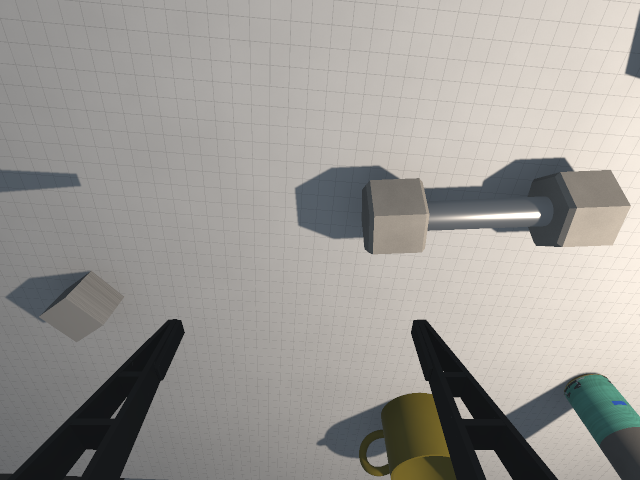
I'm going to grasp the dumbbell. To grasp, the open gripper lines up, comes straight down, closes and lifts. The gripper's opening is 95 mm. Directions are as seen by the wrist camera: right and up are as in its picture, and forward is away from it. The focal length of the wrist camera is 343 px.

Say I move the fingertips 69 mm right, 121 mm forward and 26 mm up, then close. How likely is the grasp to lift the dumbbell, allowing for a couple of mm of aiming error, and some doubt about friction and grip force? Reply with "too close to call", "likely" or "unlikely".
unlikely

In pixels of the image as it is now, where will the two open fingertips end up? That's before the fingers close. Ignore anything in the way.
(335, 252) and (459, 253)

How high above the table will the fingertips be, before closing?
56 mm
